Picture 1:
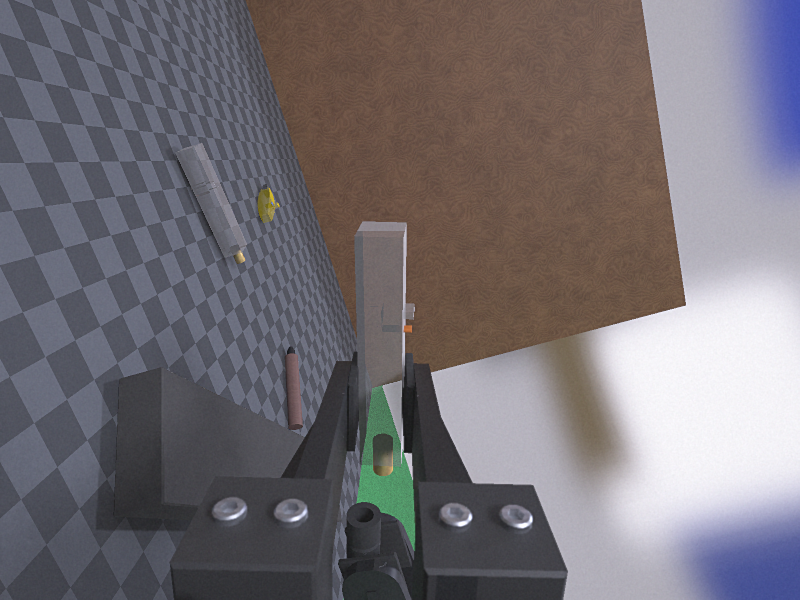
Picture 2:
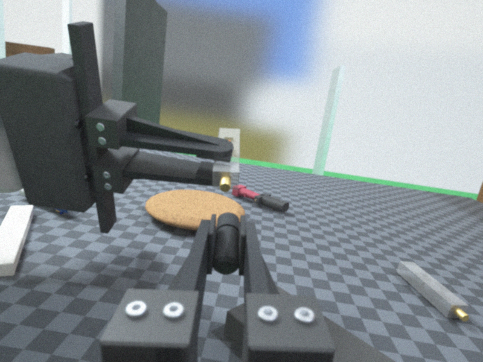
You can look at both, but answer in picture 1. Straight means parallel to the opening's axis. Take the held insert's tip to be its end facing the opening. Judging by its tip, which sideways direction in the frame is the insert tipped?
Right
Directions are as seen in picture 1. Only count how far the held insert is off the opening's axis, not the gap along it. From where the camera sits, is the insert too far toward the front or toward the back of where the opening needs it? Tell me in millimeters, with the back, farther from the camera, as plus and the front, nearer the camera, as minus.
-3.1 mm
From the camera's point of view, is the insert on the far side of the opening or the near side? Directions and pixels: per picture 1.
The near side
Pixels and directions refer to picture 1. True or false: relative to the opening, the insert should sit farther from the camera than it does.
True
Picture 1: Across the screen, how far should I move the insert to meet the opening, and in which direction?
5.3 mm to the left
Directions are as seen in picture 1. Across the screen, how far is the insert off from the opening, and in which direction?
5.3 mm to the right
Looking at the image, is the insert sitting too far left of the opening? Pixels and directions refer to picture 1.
No
